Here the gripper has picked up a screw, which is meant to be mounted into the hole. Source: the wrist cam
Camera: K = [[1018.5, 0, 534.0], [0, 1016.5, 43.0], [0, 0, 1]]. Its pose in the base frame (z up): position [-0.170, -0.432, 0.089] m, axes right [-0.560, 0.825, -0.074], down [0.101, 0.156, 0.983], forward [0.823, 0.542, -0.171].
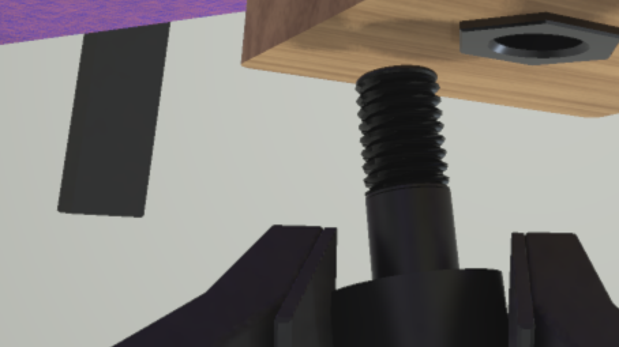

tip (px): [396, 77]
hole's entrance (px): [538, 46]
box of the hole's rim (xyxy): [493, 35, 583, 56]
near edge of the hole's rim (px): [541, 35]
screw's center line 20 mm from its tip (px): [410, 217]
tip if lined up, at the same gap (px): [537, 84]
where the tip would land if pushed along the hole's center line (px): [398, 39]
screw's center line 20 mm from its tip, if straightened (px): [388, 220]
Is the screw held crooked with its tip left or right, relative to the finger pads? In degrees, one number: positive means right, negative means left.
-9
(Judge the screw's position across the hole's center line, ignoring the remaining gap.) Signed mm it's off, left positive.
20.0 mm
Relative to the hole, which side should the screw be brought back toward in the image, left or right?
Right
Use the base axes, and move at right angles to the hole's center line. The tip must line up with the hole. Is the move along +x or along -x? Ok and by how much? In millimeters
9.5 mm -x
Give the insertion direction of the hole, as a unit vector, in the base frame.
[0.09, 0.00, -1.00]
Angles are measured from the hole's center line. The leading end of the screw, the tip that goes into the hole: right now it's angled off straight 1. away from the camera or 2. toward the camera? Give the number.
1
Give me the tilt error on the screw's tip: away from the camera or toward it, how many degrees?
Away from the camera, 6°
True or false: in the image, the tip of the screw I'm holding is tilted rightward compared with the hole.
False
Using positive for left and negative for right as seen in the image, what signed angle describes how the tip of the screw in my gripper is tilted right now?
9°
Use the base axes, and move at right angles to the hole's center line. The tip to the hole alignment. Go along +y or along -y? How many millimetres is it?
17.6 mm +y
